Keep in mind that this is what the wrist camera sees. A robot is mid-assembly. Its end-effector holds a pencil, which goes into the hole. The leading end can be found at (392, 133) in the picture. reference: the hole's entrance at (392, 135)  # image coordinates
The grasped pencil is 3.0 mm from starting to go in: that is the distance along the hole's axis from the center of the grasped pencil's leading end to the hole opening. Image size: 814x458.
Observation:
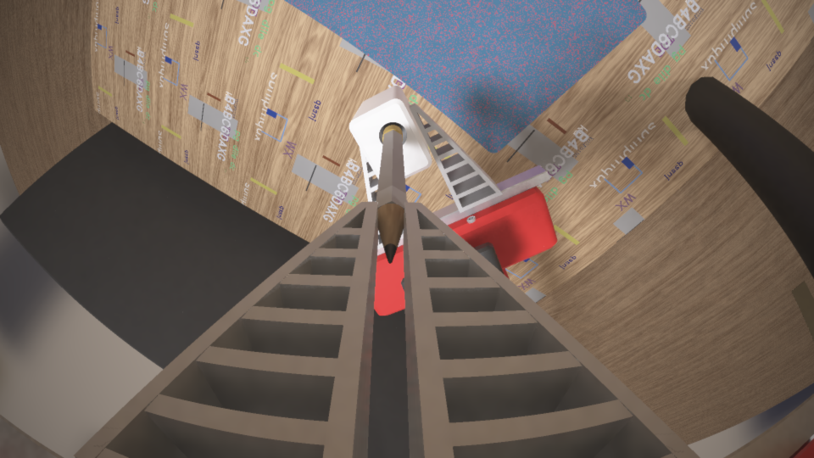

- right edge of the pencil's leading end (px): (400, 133)
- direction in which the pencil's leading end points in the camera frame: [-0.02, -0.50, 0.86]
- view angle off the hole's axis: 14°
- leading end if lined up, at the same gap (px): (392, 137)
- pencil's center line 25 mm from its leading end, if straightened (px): (392, 151)
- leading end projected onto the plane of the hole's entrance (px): (392, 132)
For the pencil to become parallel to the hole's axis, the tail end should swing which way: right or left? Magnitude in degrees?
0°
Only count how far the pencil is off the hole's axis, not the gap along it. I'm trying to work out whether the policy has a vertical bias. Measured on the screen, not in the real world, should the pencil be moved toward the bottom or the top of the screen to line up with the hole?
Bottom
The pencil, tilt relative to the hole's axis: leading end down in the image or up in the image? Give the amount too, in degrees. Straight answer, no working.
0°
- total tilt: 0°
